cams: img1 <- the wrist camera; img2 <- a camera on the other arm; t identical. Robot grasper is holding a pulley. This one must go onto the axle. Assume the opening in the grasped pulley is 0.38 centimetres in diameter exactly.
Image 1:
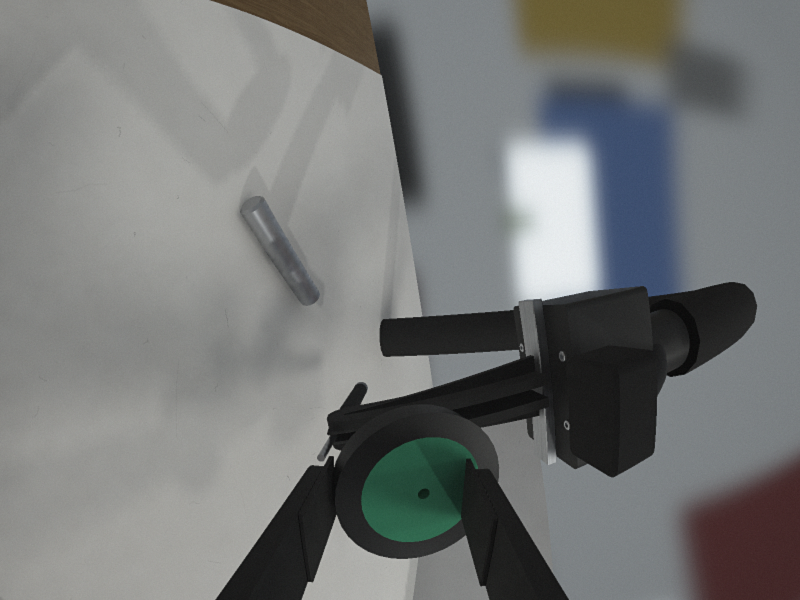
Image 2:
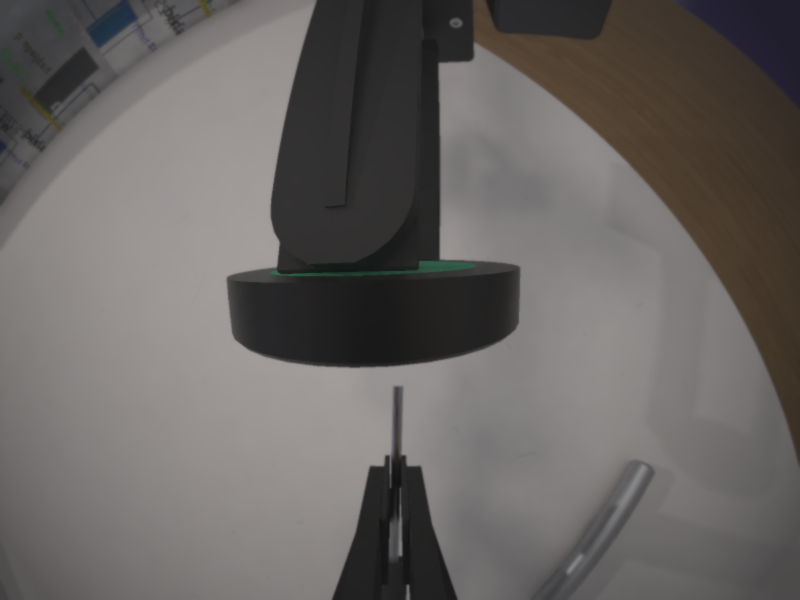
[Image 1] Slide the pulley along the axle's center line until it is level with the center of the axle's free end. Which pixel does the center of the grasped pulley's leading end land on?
(411, 459)

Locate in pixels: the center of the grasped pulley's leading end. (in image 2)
(375, 319)

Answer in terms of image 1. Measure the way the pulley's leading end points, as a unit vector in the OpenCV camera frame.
[-0.29, 0.04, 0.96]

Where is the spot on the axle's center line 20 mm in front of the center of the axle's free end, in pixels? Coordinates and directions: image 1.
(306, 482)

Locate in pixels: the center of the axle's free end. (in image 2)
(398, 385)

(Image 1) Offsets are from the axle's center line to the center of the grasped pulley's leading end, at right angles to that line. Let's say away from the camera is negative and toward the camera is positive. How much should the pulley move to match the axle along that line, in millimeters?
-9.5 mm

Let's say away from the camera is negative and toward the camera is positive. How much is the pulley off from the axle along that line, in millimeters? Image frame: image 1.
+9.5 mm

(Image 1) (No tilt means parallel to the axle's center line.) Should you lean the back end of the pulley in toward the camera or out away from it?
away

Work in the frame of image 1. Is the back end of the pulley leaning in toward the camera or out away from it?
toward

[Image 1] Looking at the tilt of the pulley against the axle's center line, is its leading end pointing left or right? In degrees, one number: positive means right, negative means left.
-17

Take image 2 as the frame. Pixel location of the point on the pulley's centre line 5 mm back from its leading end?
(374, 293)

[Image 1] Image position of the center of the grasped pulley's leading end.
(412, 479)

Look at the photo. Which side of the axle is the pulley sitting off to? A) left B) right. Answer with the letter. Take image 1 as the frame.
B

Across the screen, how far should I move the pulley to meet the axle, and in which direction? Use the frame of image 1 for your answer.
32.6 mm to the left

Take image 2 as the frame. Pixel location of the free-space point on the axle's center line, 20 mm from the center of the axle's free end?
(399, 316)

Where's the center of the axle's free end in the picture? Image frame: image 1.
(320, 458)

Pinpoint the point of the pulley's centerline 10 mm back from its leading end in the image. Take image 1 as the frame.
(423, 493)

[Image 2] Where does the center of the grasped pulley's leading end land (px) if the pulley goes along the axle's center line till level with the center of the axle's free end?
(372, 405)

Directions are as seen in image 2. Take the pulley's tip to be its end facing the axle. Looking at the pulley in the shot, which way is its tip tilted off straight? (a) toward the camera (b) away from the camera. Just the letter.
b

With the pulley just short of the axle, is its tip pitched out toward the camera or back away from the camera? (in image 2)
Back away from the camera
